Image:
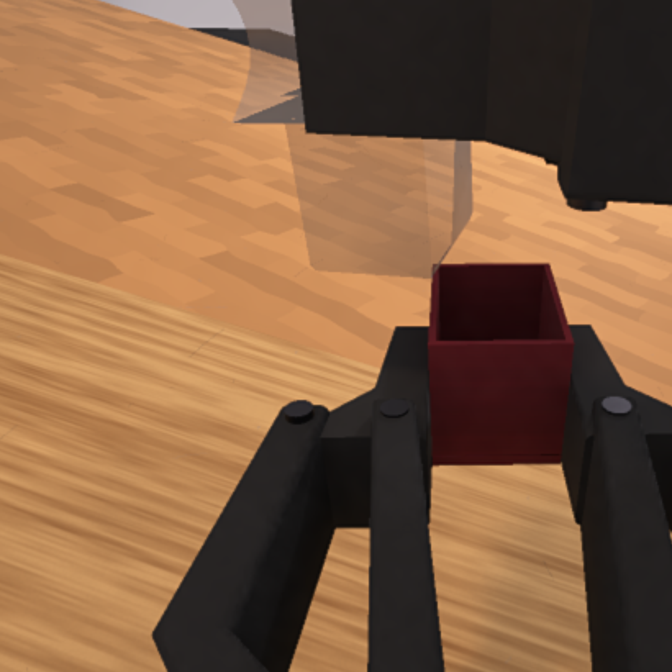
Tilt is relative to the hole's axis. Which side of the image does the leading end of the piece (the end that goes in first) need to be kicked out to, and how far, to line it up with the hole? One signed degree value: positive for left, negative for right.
2°
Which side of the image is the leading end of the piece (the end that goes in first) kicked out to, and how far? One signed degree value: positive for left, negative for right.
-2°
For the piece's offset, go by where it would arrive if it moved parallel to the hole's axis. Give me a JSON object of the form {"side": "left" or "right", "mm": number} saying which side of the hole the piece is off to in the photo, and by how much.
{"side": "left", "mm": 17.7}
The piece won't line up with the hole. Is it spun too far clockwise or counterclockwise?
It's spun 15° too far clockwise.
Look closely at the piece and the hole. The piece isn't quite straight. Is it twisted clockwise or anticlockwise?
clockwise
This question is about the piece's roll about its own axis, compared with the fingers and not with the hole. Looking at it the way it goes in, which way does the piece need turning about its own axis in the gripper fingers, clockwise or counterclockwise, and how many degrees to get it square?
15° counterclockwise
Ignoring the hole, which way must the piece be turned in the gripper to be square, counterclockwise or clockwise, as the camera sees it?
It must be turned counterclockwise in the gripper.
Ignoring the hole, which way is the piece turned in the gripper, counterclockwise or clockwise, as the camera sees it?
It's turned clockwise in the gripper.
